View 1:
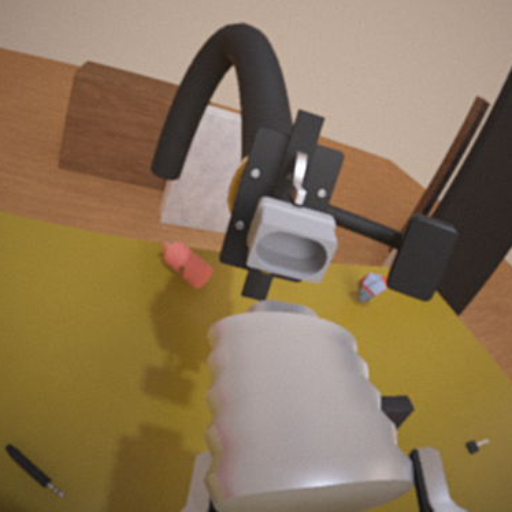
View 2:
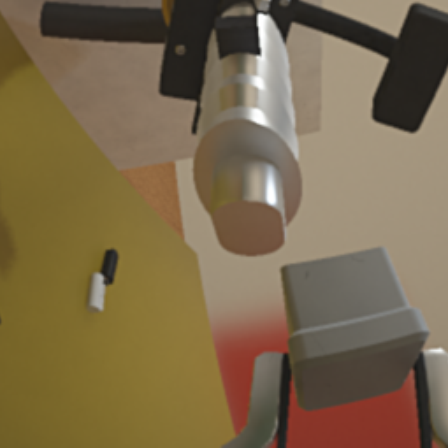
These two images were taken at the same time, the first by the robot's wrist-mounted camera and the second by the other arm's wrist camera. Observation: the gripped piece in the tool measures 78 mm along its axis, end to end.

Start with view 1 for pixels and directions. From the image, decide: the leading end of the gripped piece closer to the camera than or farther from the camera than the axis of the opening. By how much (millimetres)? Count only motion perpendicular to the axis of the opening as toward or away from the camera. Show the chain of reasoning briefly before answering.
View 1: tip at (280,320), opening at (291,254)
View 2: tip at (249,231), opening at (332,294)
Let g be the gap along the axis, d the offset away from view 1's camera, and s the offset to the right in view 1
s ≈ -5.6 mm
In view 1 it looks 26.5 mm out along the axis: 0.56 g + 0.83 d + 0.03 s = 26.5
In view 2 it looks 22.3 mm out along the axis: 0.89 g + 0.22 d + 0.41 s = 22.3
Solving: g = 23.6 mm, d = 16.2 mm
Final answer: Farther, 16.2 mm

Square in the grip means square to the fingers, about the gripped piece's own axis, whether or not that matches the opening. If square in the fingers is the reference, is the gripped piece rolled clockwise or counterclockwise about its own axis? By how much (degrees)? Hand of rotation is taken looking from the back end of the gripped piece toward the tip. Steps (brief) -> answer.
Across its tip, its midline runs from (245,314) to (313,325)
Square in the fingers, that would run from (244,323) to (315,316)
So it's rolled about 19° clockwise
Final answer: Clockwise, 19°

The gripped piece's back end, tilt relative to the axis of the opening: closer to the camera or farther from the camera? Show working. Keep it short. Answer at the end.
Tip at (280,320)
50 mm back along its center line: (303,422)
If it were straight, that would be at (281,429)
The difference has a component of 4.5 px closer to the camera
At about 1.45 px/mm, that's 4.5 / 1.45 = 3.1 mm
Its back end leans asin(3.1 / 50) = 4° that way, so its tip points farther from the camera
Final answer: Closer

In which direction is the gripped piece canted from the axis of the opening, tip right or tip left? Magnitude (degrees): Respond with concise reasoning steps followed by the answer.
Tip at (280,320)
50 mm back along its center line: (303,422)
If it were straight, that would be at (281,429)
The difference has a component of 21.8 px right
At about 3.39 px/mm, that's 21.8 / 3.39 = 6.4 mm
Its back end leans asin(6.4 / 50) = 7° that way, so its tip points left
Final answer: Left, 7°
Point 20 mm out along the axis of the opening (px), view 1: (293,283)
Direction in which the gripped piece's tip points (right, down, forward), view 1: [-0.15, -0.30, 0.94]
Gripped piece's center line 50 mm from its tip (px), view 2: (248,108)
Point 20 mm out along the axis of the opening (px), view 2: (314,232)
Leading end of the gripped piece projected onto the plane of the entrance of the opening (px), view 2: (261,306)
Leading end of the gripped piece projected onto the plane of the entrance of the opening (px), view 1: (280,284)
